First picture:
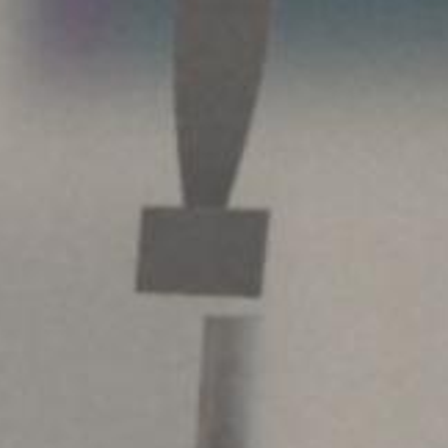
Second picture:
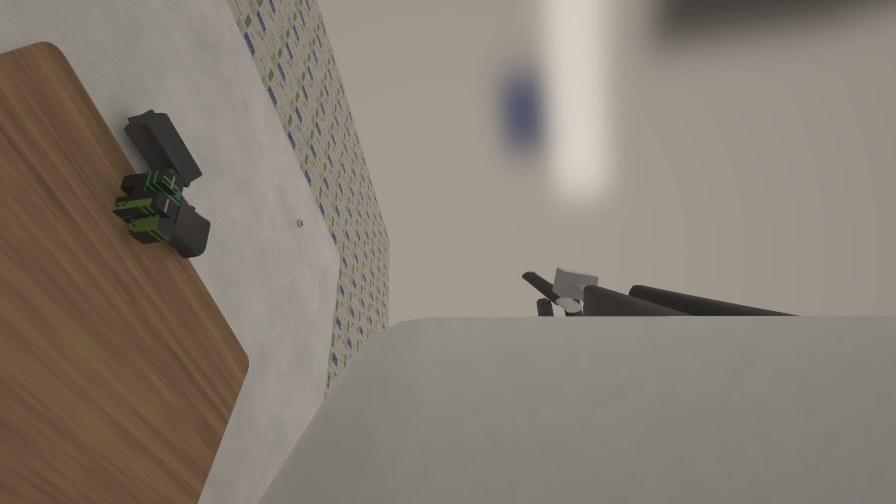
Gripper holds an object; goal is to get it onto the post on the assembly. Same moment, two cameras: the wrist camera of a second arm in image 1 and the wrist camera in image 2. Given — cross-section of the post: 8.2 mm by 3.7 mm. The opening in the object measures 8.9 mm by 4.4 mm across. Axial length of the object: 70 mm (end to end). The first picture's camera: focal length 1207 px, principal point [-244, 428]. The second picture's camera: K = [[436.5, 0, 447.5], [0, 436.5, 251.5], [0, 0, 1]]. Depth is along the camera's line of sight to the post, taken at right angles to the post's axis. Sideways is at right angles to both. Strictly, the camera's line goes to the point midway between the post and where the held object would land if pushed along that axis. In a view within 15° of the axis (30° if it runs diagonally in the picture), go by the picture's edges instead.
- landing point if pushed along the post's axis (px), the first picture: [196, 308]
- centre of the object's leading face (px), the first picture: [197, 291]
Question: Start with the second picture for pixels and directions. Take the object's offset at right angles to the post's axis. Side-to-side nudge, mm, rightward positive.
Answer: 2.6 mm
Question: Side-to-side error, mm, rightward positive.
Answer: -2.6 mm
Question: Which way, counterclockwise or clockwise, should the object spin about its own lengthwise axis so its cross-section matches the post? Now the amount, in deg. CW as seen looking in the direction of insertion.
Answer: counterclockwise, 20°
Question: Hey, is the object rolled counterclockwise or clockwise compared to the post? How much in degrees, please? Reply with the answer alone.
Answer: clockwise, 20°
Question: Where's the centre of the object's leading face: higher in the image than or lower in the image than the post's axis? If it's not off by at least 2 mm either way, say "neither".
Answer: higher
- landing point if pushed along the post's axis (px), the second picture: [569, 281]
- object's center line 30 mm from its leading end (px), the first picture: [218, 64]
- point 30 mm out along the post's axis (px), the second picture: [595, 324]
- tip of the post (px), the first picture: [236, 316]
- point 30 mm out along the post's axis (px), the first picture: [254, 70]
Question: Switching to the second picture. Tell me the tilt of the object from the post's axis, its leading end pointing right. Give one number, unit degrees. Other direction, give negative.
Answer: -1
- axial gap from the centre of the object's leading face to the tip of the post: 2.2 mm
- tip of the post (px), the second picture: [574, 308]
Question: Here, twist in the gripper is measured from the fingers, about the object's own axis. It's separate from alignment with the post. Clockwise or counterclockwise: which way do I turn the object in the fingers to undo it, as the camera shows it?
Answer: counterclockwise
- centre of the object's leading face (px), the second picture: [570, 281]
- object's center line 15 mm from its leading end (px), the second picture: [581, 288]
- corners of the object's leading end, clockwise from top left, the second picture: [556, 267], [589, 272], [584, 296], [551, 291]
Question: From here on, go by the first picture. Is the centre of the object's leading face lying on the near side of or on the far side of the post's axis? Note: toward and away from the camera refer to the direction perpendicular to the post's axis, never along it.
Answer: far side
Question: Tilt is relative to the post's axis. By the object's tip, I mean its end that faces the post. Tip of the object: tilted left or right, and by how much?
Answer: Left by 2°
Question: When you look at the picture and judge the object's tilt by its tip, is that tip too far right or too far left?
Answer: The tip is too far left.
